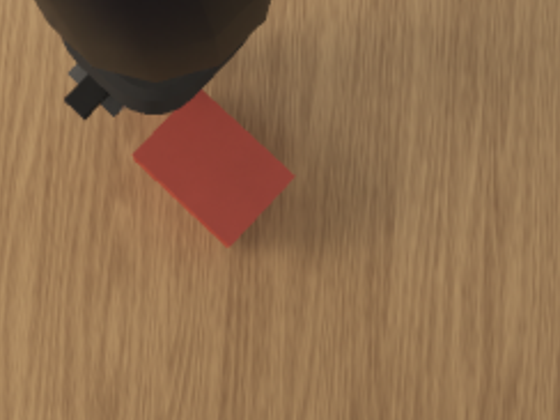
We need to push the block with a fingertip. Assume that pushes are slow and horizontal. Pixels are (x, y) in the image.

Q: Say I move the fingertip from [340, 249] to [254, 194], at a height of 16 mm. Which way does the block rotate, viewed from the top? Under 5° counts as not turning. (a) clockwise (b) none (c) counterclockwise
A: b
